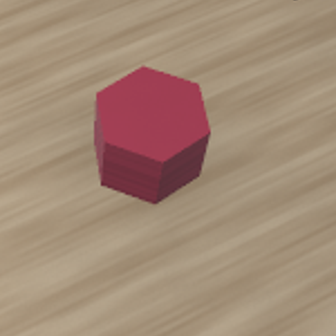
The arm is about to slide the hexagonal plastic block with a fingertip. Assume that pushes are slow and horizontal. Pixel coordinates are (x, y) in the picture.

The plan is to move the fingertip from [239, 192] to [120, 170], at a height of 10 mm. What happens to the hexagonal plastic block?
It slides, and turns clockwise by about 25° (seen from above).
